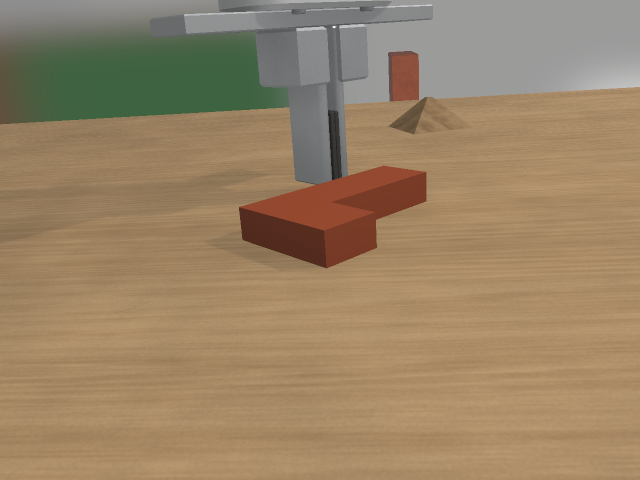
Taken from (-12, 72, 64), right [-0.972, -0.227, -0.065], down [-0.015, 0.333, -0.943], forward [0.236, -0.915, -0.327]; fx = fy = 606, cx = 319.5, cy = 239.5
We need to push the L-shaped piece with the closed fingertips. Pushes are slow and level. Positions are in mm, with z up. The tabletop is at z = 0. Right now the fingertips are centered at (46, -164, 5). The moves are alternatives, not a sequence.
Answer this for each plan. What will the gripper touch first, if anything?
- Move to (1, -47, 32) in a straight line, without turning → The L-shaped piece
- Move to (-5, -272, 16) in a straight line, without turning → Nothing
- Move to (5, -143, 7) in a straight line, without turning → The L-shaped piece
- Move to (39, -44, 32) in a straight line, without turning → The L-shaped piece
